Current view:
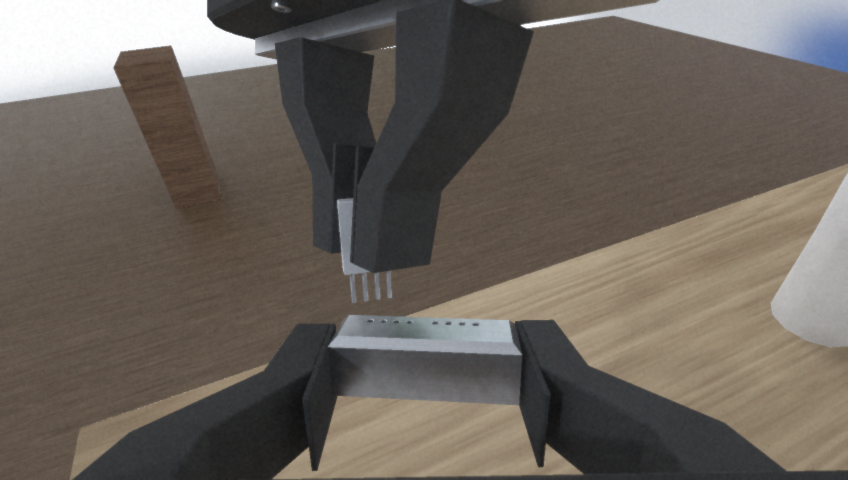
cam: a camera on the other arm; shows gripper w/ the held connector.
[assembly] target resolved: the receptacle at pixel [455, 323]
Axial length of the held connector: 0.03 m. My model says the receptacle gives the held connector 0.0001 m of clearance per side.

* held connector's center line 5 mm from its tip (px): (371, 283)
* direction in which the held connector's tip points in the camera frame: [0.03, 0.96, 0.28]
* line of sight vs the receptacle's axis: 62°
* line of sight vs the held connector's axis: 66°

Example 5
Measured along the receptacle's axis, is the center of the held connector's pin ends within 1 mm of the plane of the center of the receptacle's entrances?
yes
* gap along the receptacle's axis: 0.2 mm
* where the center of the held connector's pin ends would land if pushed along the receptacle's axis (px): (372, 300)

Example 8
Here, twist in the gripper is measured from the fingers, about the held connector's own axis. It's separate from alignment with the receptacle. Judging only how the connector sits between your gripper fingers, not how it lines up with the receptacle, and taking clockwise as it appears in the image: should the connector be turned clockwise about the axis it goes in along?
No

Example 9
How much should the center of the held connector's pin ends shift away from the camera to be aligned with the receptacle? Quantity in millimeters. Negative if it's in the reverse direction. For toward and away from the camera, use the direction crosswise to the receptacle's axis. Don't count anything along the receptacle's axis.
-15.6

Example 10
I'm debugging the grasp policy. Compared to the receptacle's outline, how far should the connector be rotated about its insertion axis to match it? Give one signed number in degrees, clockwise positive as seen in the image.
21°

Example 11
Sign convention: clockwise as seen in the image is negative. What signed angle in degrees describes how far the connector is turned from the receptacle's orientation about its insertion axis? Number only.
21
